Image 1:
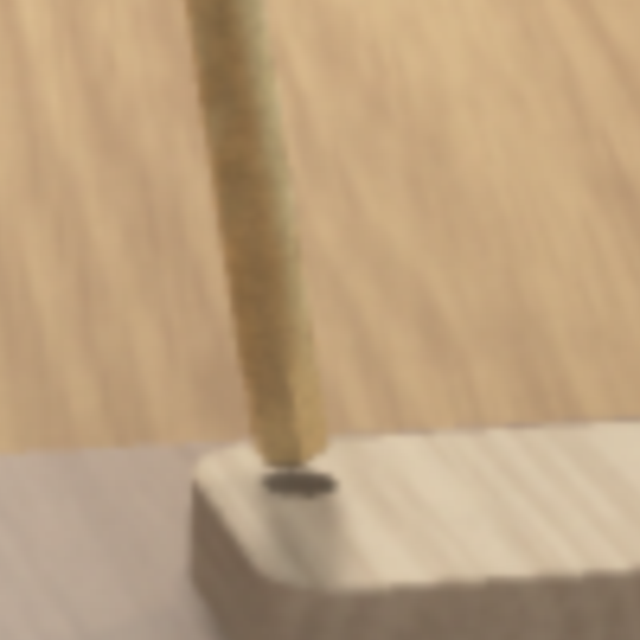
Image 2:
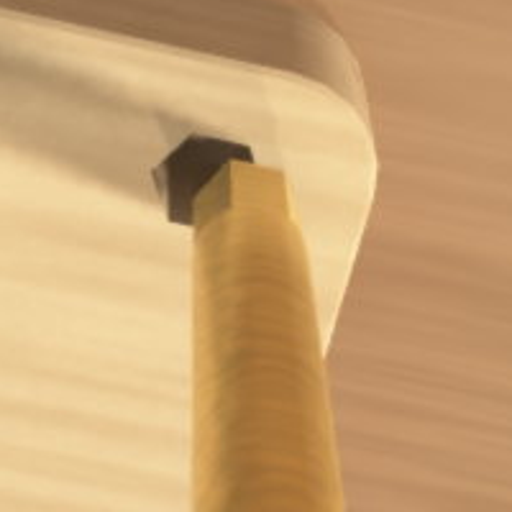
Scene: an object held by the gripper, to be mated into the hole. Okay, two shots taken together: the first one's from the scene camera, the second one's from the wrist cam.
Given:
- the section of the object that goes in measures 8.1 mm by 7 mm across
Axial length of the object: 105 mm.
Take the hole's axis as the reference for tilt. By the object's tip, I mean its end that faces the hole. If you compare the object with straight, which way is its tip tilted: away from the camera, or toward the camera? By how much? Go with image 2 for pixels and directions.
Away from the camera, 11 degrees
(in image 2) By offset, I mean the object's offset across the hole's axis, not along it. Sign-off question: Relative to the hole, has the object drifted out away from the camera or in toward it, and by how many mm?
Out away from the camera, 1 mm
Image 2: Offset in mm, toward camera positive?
-1 mm
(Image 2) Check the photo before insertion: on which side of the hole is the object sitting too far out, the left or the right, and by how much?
The right, 3 mm
